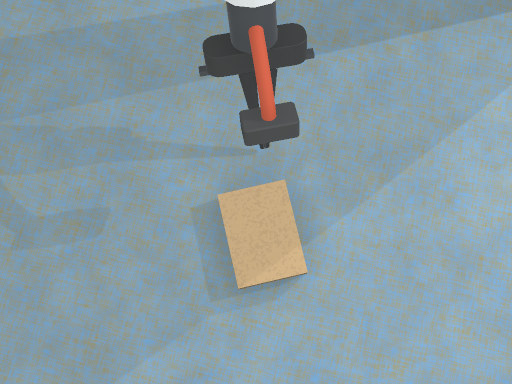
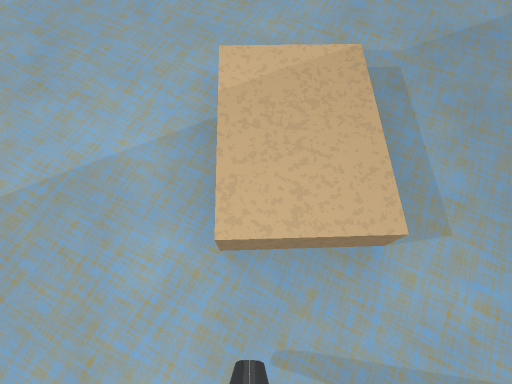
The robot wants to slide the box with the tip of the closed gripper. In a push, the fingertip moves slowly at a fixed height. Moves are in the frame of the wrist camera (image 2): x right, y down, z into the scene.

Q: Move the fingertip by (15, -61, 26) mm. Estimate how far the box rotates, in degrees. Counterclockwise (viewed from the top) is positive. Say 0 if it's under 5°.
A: 0
